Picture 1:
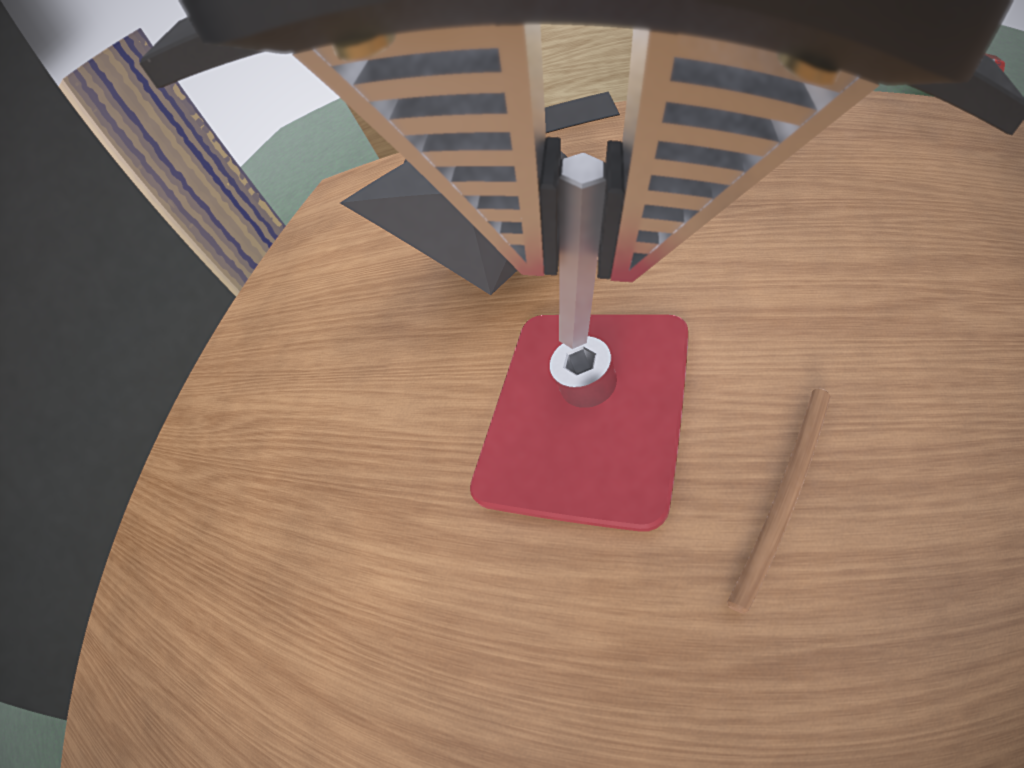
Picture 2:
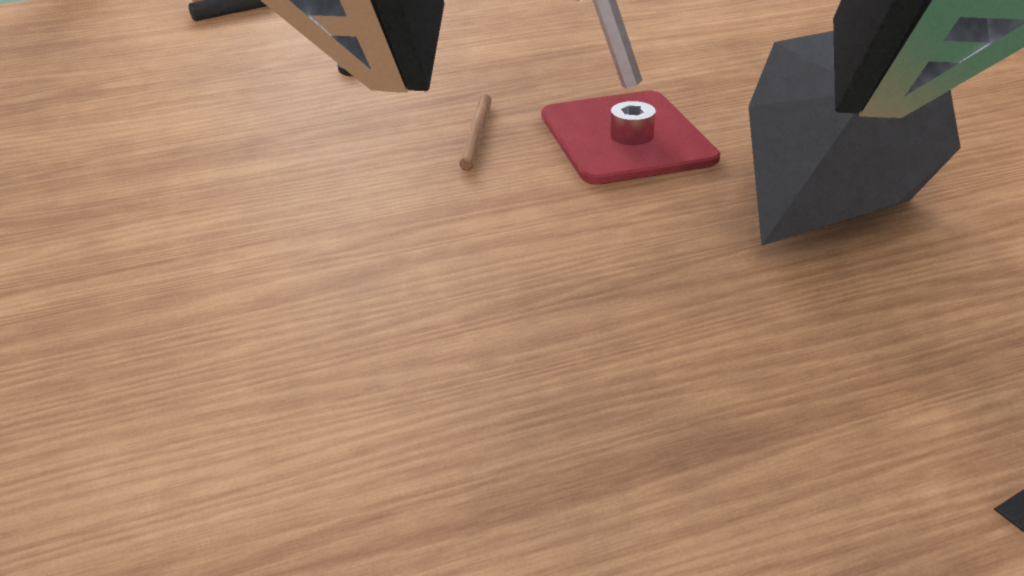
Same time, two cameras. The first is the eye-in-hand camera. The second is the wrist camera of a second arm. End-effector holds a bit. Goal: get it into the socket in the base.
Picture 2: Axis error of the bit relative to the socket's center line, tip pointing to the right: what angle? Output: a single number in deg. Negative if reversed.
21

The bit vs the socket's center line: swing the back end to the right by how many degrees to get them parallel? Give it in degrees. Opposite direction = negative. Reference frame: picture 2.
21

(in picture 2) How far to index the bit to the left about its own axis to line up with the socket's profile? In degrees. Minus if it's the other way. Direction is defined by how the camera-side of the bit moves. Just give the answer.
6

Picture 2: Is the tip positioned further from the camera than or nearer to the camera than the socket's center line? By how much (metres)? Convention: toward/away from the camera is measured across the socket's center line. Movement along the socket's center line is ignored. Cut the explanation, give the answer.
0.000 m

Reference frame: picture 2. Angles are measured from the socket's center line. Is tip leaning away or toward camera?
toward

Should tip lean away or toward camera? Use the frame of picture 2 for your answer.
away
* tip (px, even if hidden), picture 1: (573, 335)
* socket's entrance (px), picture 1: (579, 360)
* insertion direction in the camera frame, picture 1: [0.33, 0.55, 0.76]
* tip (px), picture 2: (632, 84)
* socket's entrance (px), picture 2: (633, 110)
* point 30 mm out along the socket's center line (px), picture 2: (637, 33)
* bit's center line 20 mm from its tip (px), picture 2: (615, 34)
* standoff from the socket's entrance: 0.011 m
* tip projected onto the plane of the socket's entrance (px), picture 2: (631, 110)
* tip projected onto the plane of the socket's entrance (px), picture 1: (582, 360)

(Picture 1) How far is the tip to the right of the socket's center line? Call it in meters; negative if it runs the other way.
0.001

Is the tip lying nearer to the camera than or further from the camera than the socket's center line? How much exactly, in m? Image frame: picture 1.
0.000 m
